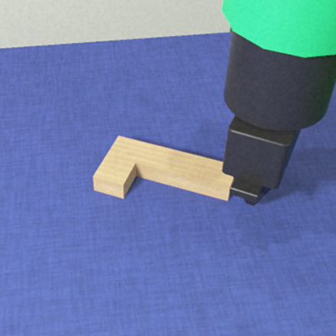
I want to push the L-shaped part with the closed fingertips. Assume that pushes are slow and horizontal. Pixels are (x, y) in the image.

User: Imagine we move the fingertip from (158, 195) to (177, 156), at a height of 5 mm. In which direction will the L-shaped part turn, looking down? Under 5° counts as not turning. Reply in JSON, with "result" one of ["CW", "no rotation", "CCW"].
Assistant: {"result": "CCW"}

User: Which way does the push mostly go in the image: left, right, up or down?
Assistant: up
